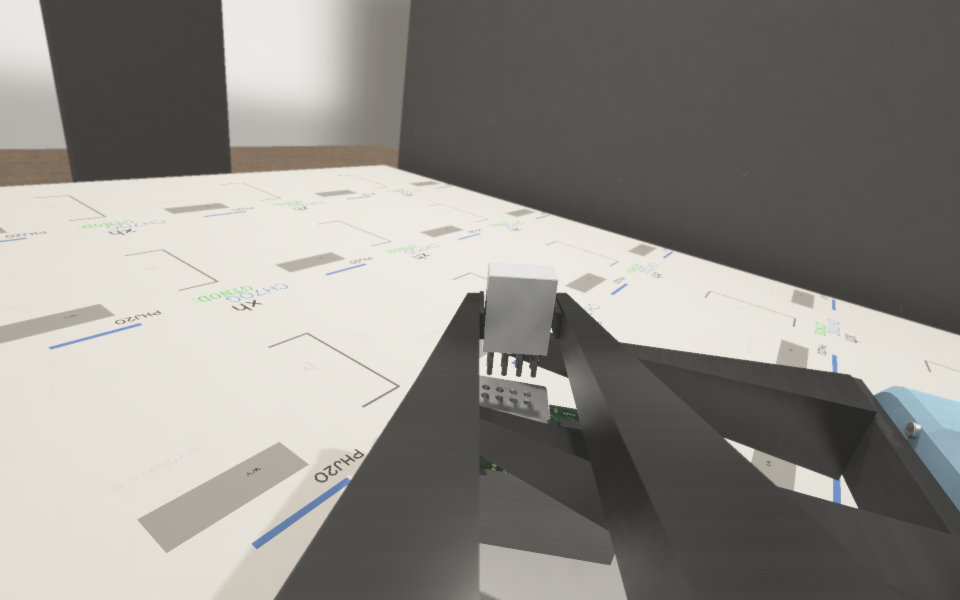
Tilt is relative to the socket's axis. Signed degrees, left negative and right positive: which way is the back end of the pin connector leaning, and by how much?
-4°

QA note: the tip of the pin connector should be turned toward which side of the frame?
Left

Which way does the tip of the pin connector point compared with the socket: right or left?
Right

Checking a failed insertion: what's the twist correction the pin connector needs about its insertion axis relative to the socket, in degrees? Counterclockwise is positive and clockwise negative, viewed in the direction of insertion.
-4°

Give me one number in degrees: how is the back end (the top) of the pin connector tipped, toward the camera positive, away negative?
+3°

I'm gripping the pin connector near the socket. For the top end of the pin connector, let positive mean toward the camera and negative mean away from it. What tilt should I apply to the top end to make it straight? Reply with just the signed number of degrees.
-3

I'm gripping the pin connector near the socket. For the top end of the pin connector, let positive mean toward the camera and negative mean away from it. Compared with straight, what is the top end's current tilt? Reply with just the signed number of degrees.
3
